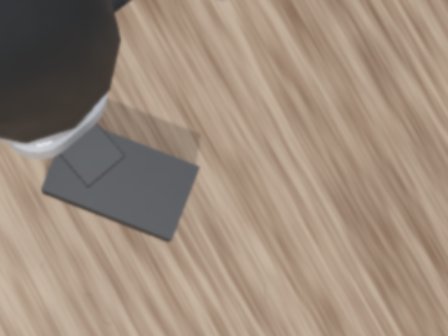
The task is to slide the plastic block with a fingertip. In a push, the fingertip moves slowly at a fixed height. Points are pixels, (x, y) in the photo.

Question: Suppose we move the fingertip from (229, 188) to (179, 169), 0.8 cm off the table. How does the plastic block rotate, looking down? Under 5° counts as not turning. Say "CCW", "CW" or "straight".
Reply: CCW
